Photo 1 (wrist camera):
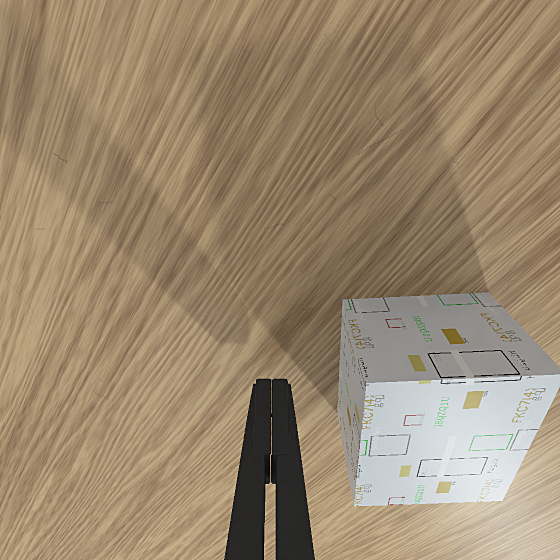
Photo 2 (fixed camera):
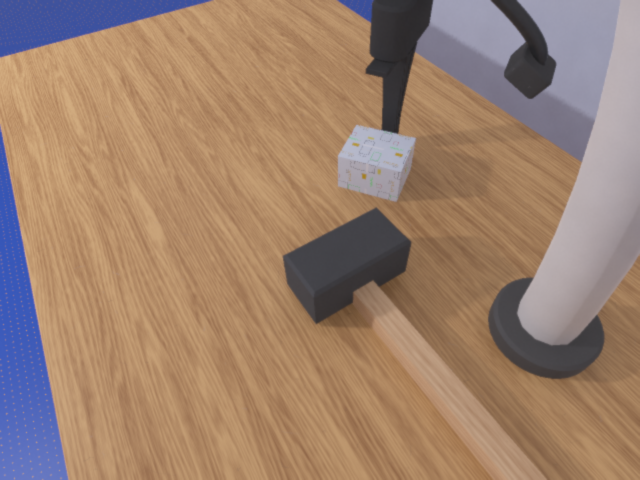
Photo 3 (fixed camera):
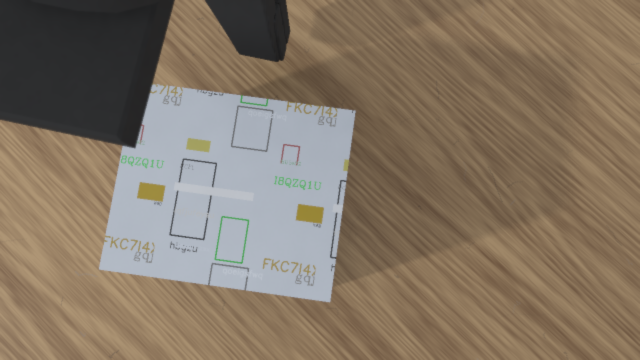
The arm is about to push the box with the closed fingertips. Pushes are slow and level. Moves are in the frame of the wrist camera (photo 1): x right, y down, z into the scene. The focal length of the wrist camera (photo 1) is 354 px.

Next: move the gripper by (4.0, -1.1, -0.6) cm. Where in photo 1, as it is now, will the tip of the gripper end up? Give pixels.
(367, 371)

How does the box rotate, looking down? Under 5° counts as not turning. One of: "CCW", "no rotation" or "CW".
CW
